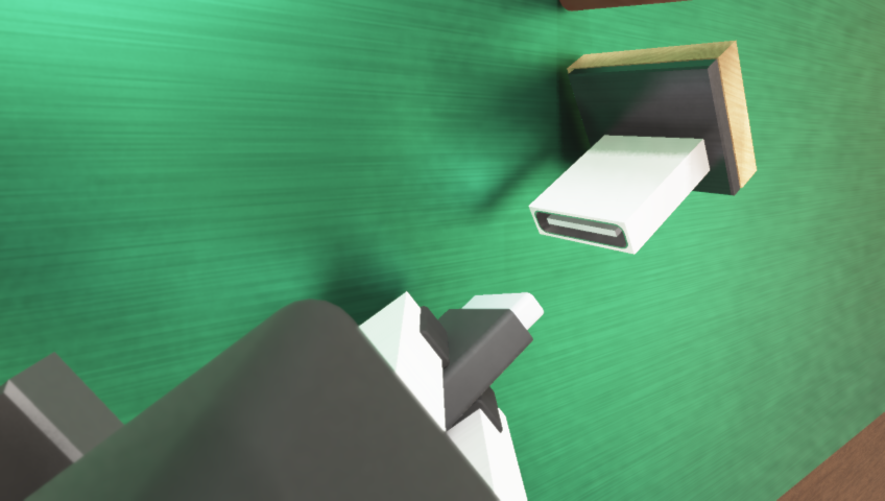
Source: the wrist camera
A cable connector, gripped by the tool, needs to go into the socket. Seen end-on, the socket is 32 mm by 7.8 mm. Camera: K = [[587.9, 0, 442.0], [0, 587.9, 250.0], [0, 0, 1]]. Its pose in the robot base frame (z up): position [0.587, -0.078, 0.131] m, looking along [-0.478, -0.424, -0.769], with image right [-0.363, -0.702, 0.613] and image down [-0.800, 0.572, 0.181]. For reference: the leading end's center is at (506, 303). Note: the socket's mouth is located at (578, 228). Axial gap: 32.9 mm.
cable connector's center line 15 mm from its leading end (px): (469, 340)
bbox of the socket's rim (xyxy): [535, 212, 626, 246]
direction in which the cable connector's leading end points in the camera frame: [0.70, -0.61, 0.37]
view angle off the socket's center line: 55.6°
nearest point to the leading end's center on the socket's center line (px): (506, 301)
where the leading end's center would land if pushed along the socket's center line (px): (578, 231)

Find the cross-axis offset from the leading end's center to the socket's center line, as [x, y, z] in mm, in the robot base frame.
[1.0, 0.1, 0.4]

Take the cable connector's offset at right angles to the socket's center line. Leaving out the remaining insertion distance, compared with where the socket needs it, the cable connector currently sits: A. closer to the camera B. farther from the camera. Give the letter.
B

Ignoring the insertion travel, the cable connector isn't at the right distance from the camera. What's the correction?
Bring it closer to the camera.

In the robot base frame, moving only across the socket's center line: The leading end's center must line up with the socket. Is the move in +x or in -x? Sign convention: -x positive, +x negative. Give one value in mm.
-1.0

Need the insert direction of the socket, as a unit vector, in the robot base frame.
[0.05, -1.00, 0.00]

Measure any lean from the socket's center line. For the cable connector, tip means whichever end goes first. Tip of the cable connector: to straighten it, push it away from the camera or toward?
Away

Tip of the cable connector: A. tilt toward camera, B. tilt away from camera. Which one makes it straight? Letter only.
B

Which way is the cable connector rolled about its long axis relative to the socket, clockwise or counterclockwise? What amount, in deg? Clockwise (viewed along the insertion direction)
counterclockwise, 21.5°

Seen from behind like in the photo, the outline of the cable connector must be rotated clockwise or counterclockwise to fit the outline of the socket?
clockwise
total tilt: 1.8°
